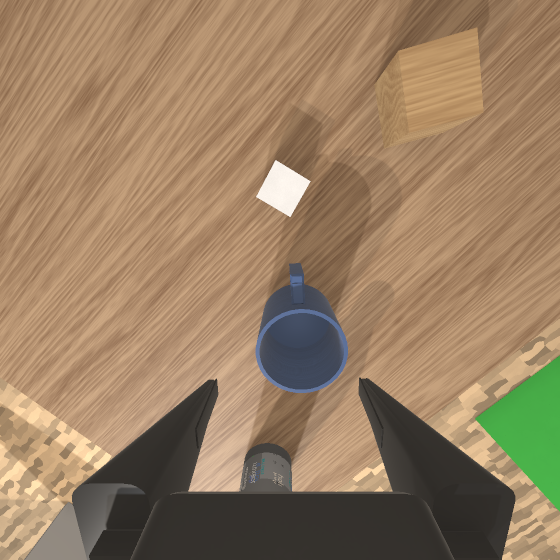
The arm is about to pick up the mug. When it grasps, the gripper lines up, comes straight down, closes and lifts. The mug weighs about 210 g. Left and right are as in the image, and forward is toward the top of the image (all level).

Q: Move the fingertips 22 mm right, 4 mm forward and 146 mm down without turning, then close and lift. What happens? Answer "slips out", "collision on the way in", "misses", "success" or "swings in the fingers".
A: success

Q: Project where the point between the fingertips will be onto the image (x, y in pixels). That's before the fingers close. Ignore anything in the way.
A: (309, 289)

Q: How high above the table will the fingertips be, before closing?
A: 50 mm

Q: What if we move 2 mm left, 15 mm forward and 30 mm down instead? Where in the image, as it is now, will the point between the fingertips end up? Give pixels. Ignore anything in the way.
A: (283, 328)

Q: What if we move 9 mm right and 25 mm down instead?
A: (305, 358)

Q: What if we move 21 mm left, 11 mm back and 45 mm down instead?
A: (253, 357)

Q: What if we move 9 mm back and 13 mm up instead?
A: (288, 425)

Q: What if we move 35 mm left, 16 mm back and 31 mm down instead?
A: (225, 377)

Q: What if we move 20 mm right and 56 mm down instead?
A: (317, 333)

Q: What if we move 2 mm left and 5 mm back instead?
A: (283, 395)

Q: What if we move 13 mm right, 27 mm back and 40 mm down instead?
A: (308, 385)
